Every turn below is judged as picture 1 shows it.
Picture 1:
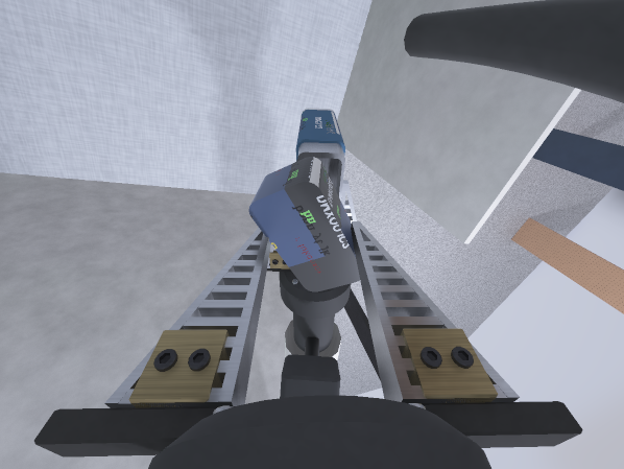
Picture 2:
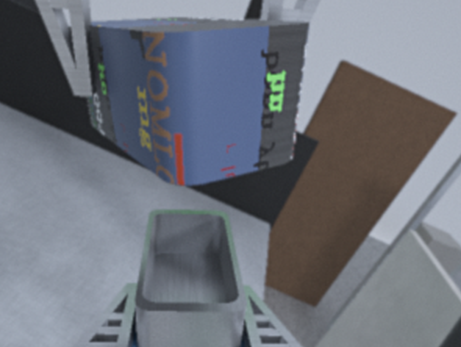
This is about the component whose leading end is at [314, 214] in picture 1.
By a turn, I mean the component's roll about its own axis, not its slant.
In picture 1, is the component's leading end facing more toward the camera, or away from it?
away
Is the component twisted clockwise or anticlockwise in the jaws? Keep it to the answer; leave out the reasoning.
anticlockwise
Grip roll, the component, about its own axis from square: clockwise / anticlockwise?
anticlockwise
